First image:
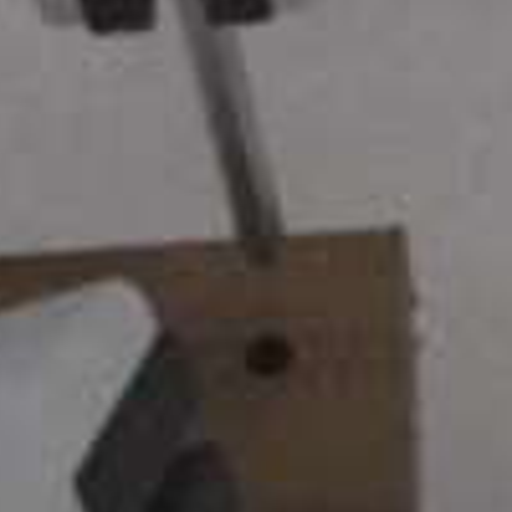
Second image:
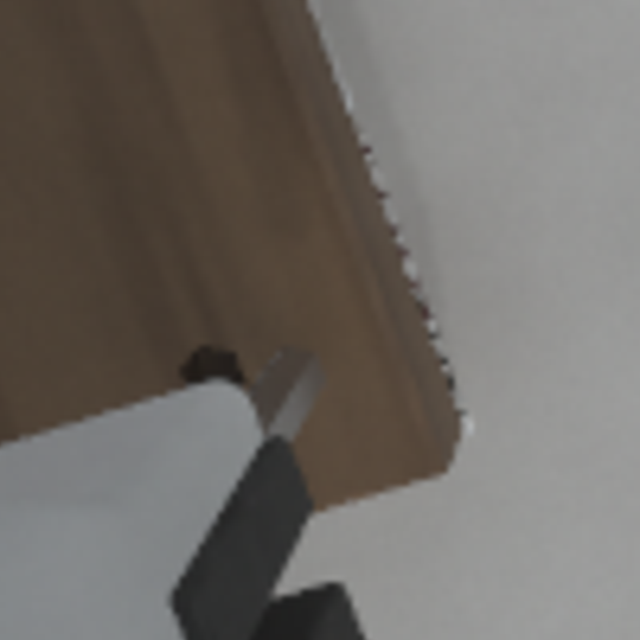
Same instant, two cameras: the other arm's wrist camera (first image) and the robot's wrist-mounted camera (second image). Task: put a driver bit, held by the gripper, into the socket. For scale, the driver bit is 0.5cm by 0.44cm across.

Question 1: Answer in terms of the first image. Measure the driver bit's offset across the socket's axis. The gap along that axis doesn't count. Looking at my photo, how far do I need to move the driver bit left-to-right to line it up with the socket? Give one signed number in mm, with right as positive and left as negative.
-2 mm

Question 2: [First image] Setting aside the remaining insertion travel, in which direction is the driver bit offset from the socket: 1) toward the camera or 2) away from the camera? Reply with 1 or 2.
2

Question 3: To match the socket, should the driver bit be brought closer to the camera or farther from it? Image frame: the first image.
Closer
